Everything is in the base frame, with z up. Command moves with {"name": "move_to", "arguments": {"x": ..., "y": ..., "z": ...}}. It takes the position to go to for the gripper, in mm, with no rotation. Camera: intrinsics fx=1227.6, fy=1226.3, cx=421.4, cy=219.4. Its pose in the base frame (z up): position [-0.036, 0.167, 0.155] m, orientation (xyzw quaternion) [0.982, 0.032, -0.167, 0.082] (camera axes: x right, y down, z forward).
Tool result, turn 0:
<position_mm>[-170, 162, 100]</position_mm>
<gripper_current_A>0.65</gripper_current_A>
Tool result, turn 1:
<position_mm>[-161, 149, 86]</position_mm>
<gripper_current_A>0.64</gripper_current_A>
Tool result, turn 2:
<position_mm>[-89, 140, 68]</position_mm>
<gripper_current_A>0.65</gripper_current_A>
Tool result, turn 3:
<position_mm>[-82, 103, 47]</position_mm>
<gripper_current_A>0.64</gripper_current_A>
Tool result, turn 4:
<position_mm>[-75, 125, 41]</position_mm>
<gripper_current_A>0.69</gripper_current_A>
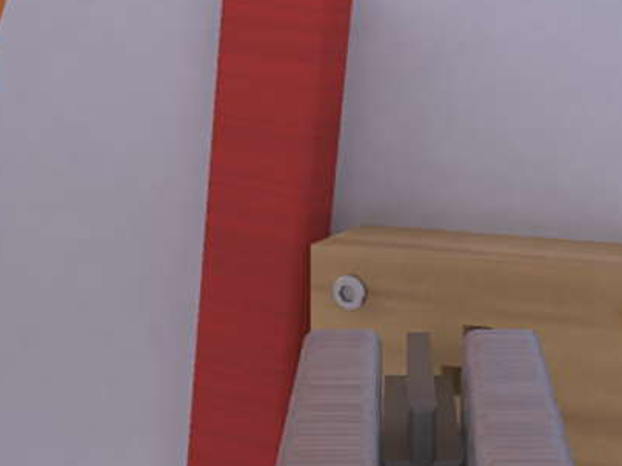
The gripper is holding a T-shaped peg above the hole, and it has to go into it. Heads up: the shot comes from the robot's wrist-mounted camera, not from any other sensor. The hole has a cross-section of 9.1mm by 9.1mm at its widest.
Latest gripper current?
0.69 A
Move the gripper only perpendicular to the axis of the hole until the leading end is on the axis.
{"name": "move_to", "arguments": {"x": -68, "y": 125, "z": 41}}
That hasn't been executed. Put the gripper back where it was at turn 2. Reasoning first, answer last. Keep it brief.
Now at [-75, 125, 41]
Move by [-14, 15, 27]
x: -75 - 14 = -89
y: 125 + 15 = 140
z: 41 + 27 = 68
Answer: {"name": "move_to", "arguments": {"x": -89, "y": 140, "z": 68}}
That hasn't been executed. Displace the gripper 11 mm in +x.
{"name": "move_to", "arguments": {"x": -64, "y": 125, "z": 41}}
